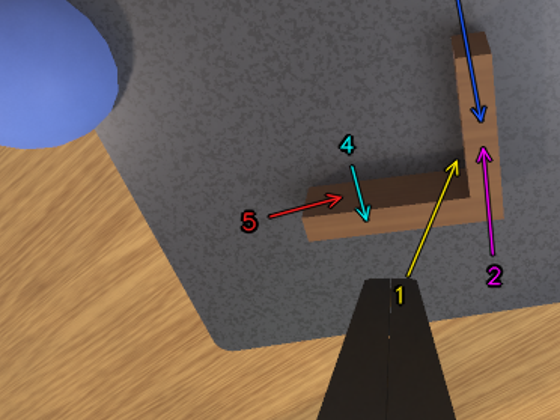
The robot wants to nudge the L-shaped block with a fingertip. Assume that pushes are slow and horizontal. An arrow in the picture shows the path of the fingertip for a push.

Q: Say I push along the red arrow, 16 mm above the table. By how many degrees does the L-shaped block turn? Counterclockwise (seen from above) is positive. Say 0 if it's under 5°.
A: 0
